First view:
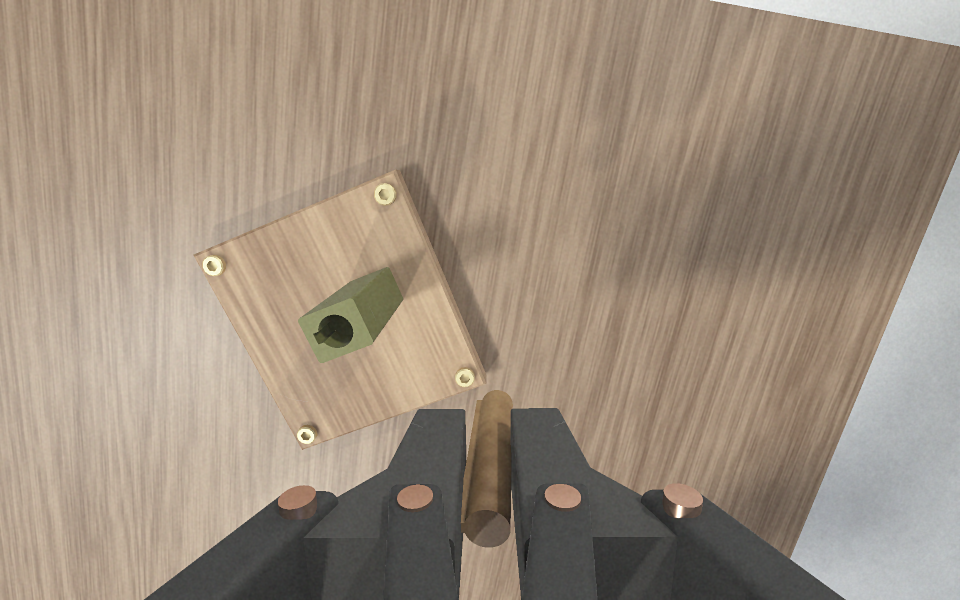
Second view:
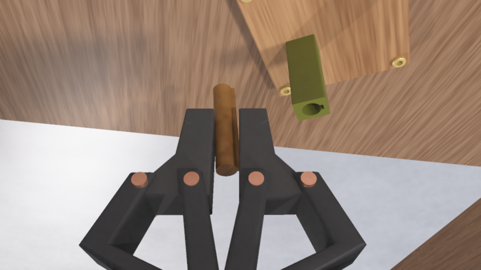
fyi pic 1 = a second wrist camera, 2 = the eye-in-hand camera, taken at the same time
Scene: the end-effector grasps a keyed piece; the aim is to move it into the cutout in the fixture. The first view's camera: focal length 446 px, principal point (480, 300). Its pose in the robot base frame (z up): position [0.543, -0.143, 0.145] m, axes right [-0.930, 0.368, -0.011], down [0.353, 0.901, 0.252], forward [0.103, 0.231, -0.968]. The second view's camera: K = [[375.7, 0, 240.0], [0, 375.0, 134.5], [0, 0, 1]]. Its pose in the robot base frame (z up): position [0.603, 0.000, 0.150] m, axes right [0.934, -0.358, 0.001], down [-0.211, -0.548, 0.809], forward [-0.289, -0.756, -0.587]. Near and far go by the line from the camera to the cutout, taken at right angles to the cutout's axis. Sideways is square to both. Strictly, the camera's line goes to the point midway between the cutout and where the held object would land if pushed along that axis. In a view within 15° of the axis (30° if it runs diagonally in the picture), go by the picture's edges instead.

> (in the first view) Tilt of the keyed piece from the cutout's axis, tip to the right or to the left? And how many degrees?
Right, 3°

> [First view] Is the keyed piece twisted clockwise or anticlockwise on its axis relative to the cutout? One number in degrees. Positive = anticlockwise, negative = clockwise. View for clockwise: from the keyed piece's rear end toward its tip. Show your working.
Across its tip, its midline runs from (479, 403) to (515, 404)
Matched to the cutout, that would run from (480, 409) to (514, 398)
So it's rolled about 21° clockwise
Answer: -21

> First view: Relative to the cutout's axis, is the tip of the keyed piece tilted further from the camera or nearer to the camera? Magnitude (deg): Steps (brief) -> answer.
Tip at (497, 403)
30 mm back along its center line: (489, 498)
If it were straight, that would be at (502, 491)
The difference has a component of 10.9 px further from the camera
At about 5.34 px/mm, that's 10.9 / 5.34 = 2.0 mm
Its rear end leans asin(2.0 / 30) = 4° that way, so its tip points nearer to the camera
Answer: Nearer, 4°

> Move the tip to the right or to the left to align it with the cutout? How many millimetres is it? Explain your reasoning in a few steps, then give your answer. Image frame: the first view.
Tip at (497, 403), cutout at (335, 331)
Gap along the axis ≈ 4.1 mm
Pushed straight in, it lands at (496, 395)
Its miss has a component of 173.3 px to the right
Scale that way ≈ 4.3 px/mm
Offset = 173.3 / 4.3 = 40.3 mm
Answer: Left, 40.3 mm

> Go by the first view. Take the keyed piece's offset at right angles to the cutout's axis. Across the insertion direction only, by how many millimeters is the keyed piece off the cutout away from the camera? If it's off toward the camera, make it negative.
+1.6 mm

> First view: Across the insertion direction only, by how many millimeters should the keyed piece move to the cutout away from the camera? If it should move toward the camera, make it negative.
-1.6 mm
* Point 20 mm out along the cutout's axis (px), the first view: (300, 365)
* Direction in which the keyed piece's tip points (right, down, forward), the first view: [0.08, -0.30, 0.95]
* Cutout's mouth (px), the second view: (311, 109)
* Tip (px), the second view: (222, 90)
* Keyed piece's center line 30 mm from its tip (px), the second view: (225, 154)
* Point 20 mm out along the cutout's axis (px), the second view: (317, 148)
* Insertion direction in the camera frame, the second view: [0.00, -0.81, 0.59]
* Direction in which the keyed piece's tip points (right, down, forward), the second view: [-0.07, -0.78, 0.62]
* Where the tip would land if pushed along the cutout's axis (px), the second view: (222, 82)
